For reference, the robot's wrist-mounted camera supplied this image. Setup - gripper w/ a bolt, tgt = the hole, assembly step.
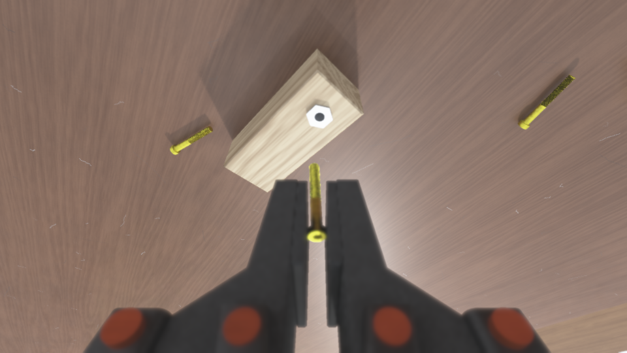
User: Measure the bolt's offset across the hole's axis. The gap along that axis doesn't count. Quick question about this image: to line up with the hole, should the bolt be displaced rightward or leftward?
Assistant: It should be displaced rightward.
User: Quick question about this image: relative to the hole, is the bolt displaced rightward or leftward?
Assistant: It's displaced leftward.
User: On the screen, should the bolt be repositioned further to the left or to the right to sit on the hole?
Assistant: It should be repositioned further to the right.
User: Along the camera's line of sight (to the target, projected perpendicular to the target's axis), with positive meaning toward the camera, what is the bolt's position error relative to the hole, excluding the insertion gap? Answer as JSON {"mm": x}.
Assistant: {"mm": 1}
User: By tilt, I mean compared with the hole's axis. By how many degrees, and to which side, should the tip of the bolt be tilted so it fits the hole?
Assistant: 2° to the right
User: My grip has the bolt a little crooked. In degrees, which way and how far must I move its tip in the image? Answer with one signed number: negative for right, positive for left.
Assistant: -2°
